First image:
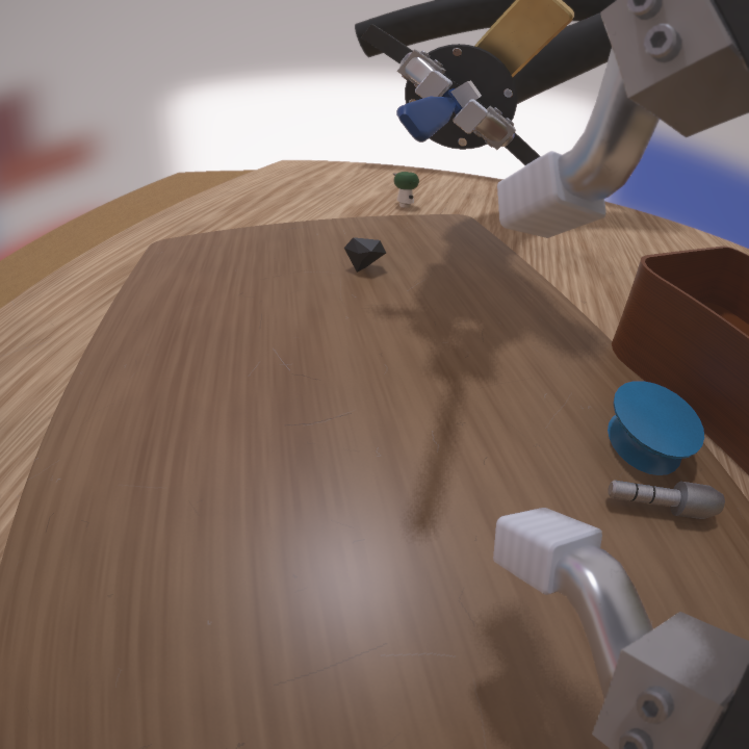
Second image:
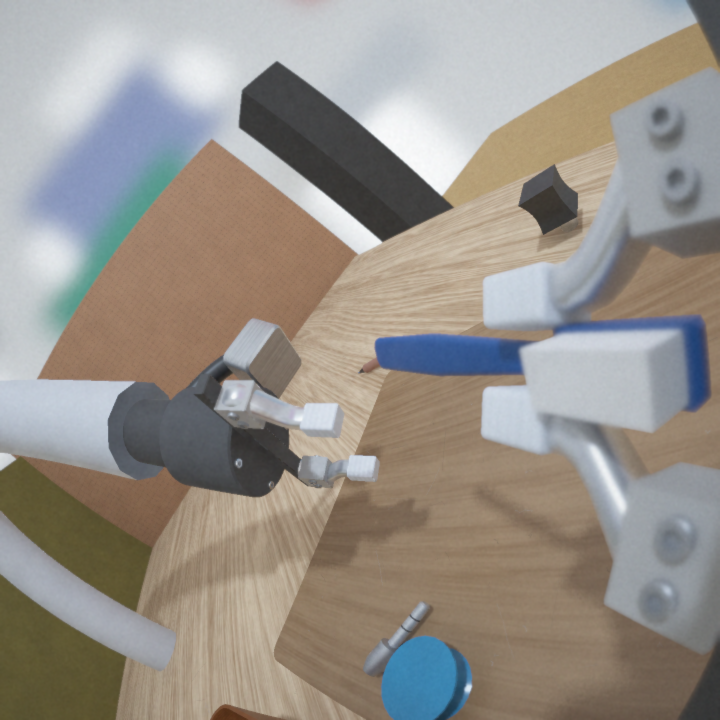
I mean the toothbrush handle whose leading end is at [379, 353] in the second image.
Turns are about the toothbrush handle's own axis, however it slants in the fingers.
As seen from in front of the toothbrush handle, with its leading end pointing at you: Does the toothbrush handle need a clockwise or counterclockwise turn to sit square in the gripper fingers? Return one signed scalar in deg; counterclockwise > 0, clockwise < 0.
16
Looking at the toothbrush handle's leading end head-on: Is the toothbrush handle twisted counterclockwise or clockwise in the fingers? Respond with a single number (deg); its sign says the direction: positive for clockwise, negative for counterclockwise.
16
